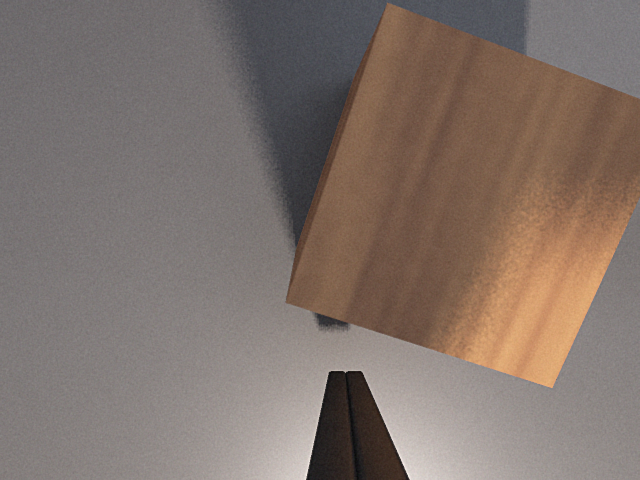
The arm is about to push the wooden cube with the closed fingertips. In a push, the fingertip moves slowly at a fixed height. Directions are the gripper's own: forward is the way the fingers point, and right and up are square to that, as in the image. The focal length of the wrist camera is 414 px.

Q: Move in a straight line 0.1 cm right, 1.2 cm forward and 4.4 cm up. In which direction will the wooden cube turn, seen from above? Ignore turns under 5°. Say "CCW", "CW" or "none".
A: CW

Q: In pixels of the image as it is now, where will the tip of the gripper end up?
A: [349, 229]

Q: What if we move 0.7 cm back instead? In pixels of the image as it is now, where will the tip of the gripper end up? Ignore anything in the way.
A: [346, 401]

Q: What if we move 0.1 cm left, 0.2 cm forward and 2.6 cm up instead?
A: [343, 306]

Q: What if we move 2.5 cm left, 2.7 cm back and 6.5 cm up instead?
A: [220, 203]
